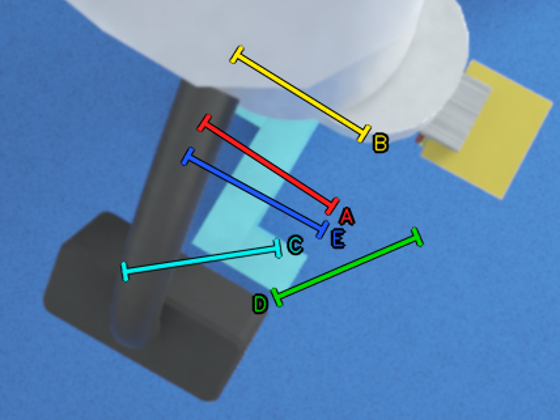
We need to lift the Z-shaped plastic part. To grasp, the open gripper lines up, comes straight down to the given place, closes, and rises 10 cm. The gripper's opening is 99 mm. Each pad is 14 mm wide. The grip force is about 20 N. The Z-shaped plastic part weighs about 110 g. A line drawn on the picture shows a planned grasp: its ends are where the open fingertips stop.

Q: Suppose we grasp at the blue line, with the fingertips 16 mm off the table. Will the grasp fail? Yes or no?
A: No
